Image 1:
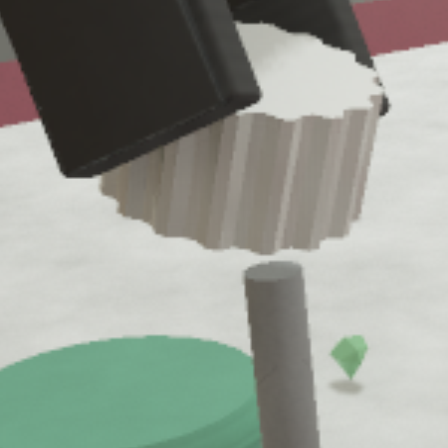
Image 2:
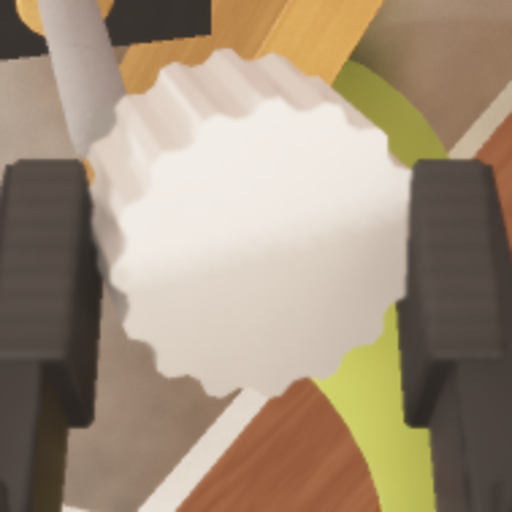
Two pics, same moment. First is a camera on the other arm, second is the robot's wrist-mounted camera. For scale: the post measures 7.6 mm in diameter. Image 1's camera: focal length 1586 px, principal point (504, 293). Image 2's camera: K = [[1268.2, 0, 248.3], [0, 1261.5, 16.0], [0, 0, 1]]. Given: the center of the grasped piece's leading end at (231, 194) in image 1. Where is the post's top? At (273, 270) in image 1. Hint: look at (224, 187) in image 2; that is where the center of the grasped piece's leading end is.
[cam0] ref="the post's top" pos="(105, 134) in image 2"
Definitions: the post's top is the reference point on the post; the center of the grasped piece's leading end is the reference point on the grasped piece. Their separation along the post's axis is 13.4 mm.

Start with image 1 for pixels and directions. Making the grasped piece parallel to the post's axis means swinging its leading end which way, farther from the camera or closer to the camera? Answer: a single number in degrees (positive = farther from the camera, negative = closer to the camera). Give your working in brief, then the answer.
If it were straight, the grasped piece would be seen about 74° from end-on
It's seen about 65° from end-on
Its rear end leans 74 - 65 = 9° closer to the camera, so its leading end points farther from the camera
Answer: -9

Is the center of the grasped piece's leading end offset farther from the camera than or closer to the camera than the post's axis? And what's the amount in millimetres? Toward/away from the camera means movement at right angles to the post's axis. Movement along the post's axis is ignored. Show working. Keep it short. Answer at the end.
Image 1: leading end at (231, 194), post at (273, 270)
Image 2: leading end at (224, 187), post at (105, 134)
Let g be the gap along the axis, d the offset away from image 1's camera, and s the offset to the right in image 1
s ≈ -4.0 mm
In image 1 it looks 9.6 mm out along the axis: 0.95 g + 0.32 d = 9.6
In image 2 it looks 10.6 mm across the axis (right is positive): -0.95 d - 0.31 s = 10.6
Solving: g = 13.4 mm, d = -9.9 mm
Answer: closer, 9.9 mm

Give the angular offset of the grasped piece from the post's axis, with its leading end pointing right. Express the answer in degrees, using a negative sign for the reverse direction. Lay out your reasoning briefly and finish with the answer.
Leading end at (231, 194)
10 mm back along its center line: (242, 116)
If it were straight, that would be at (222, 112)
The difference has a component of 20.2 px right
At about 8.72 px/mm, that's 20.2 / 8.72 = 2.3 mm
Its rear end leans asin(2.3 / 10) = 13° that way, so its leading end points left
Answer: -13
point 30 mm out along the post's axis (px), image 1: (248, 38)
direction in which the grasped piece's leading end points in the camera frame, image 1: [-0.21, 0.87, 0.44]
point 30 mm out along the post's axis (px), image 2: (159, 324)
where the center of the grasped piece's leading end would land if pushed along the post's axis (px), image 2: (196, 114)
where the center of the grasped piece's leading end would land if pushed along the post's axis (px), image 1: (243, 299)

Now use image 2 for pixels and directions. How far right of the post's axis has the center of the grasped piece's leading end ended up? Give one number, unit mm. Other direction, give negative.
10.5

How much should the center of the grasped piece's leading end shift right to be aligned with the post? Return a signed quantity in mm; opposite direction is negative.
-10.5
